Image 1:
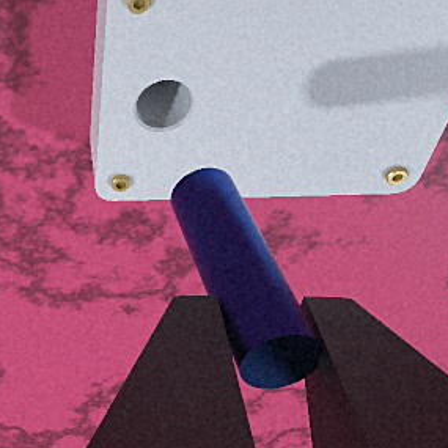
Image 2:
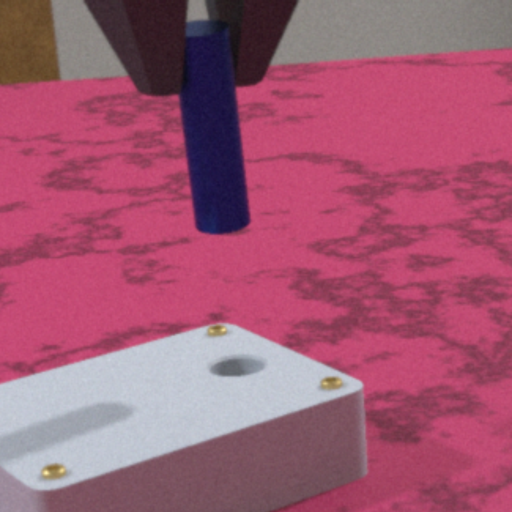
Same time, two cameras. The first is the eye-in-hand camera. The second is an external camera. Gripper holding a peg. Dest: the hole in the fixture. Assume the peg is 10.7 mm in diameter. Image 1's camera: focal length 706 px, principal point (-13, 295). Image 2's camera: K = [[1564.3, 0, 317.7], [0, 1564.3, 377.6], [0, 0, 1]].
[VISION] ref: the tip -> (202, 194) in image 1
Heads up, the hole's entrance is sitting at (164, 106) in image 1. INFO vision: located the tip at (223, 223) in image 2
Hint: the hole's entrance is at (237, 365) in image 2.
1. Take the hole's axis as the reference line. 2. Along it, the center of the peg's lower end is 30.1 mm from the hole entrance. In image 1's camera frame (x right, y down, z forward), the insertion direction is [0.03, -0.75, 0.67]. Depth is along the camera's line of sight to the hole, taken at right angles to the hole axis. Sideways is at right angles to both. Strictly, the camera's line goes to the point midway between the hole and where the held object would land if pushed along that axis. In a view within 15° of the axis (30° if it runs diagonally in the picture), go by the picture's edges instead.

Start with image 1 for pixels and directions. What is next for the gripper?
Swing the peg's back end 6° left and 3° farther from the camera, pivoting on its tip. Move the peg 2.7 mm left and 1.7 mm farther from the camera. Then push it straight in.

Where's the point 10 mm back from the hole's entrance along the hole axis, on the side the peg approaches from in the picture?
(171, 136)

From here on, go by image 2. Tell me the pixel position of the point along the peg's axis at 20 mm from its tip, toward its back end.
(210, 122)

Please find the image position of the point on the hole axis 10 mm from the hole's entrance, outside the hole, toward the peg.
(233, 317)

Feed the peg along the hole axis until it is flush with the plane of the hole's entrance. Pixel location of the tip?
(235, 371)

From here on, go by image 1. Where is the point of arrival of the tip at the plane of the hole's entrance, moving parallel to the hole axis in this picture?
(176, 95)

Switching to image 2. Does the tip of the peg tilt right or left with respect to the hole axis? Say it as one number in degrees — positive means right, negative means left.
2

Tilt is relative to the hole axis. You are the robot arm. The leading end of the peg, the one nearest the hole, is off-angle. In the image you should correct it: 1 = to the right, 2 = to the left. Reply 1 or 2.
2
